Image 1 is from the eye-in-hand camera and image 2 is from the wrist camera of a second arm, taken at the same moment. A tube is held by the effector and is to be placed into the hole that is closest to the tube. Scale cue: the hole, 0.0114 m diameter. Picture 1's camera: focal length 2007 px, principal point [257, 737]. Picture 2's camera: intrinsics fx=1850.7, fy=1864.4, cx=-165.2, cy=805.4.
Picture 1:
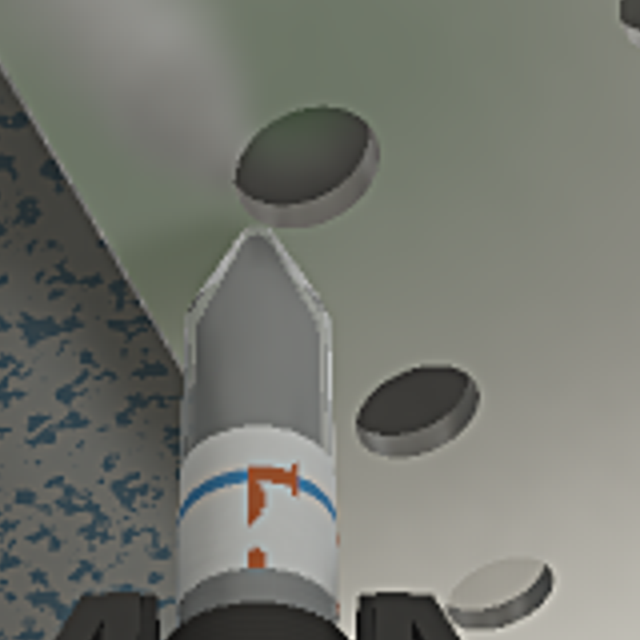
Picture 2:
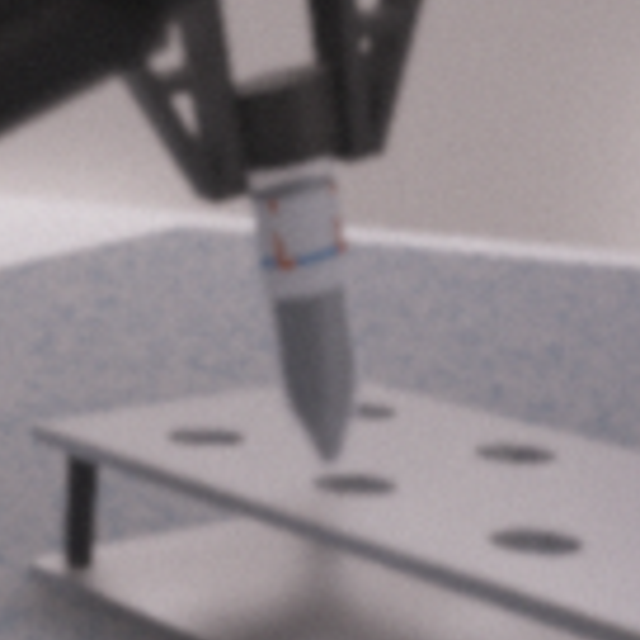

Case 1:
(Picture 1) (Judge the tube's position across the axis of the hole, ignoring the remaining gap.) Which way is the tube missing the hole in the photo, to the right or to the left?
It's missing it to the left.
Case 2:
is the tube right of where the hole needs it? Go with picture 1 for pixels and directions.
no
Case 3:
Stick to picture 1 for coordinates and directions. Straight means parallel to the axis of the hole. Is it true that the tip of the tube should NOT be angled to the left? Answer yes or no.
no
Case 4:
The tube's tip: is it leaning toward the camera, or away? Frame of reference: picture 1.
away
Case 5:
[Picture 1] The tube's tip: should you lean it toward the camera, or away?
toward
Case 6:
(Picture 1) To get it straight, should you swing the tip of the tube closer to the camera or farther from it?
closer
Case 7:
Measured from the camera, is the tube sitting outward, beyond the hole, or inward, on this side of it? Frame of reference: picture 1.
Outward
